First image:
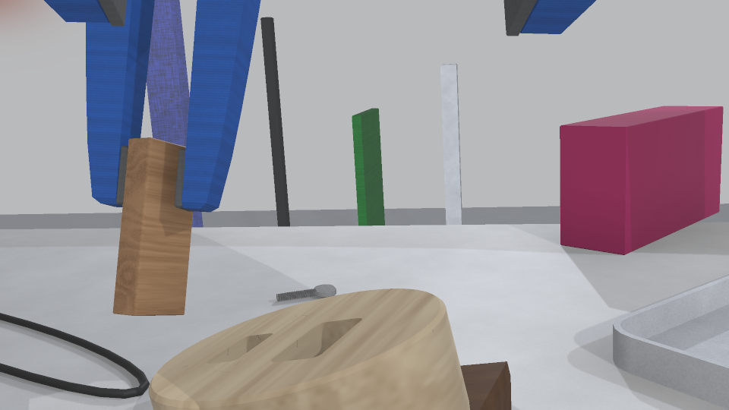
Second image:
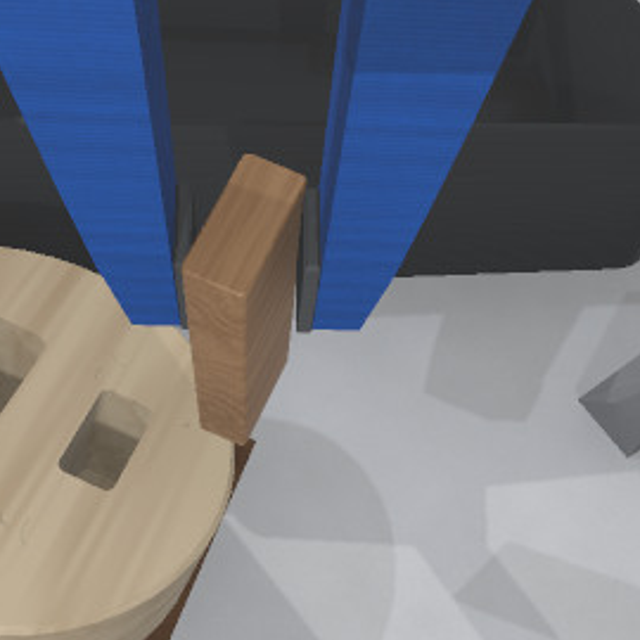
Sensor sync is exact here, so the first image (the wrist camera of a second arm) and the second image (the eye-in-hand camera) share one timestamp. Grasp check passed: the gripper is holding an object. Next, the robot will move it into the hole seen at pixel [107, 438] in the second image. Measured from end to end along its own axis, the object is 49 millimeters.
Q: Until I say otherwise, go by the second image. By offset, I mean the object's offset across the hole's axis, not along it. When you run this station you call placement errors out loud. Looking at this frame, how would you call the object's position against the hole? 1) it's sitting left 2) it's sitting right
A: 2
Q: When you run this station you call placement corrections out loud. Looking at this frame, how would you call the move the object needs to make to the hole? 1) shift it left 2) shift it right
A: 1
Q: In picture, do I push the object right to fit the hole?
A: No
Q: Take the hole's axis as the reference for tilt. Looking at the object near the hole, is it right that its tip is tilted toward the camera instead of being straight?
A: No
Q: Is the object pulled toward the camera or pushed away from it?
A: pushed
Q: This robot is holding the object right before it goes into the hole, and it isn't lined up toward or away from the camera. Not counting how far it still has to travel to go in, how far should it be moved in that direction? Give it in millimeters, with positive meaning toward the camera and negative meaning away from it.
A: +9 mm
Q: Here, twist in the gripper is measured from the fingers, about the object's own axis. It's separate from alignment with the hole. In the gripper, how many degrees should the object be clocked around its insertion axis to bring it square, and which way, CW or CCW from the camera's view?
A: 24° CCW
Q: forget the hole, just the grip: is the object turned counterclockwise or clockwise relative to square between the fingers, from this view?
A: clockwise
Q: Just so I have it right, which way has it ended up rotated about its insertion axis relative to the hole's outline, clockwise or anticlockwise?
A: Clockwise
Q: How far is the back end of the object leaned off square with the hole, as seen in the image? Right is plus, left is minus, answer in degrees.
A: -12°
